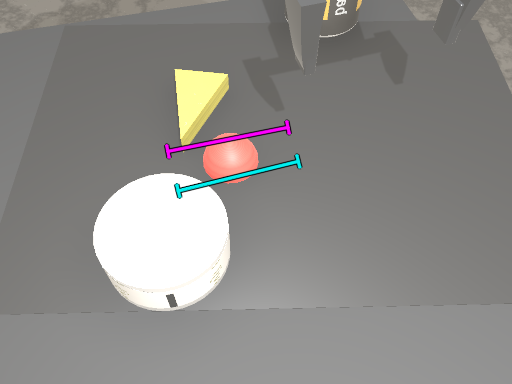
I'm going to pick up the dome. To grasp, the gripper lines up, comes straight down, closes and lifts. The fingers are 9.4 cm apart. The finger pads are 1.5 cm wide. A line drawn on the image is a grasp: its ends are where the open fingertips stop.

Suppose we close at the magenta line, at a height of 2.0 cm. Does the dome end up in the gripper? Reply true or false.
false
